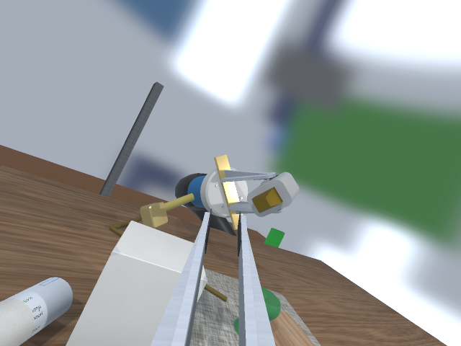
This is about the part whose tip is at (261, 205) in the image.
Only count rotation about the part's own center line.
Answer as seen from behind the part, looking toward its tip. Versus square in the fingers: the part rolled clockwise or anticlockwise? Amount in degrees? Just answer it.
18° clockwise

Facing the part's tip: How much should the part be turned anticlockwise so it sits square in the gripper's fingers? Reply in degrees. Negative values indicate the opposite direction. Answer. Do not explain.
-18

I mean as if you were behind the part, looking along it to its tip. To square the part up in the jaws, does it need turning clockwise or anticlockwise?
anticlockwise
